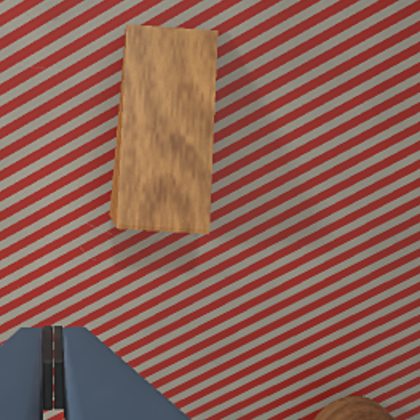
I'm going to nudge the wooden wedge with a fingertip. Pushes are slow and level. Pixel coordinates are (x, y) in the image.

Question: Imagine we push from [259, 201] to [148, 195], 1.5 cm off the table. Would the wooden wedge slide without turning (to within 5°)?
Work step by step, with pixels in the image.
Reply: In the image, it goes mostly left.
The center of mass is at [162, 154].
The push's line passes below the center of mass.
Pushing left, below the center of mass, turns it clockwise.
Answer: No
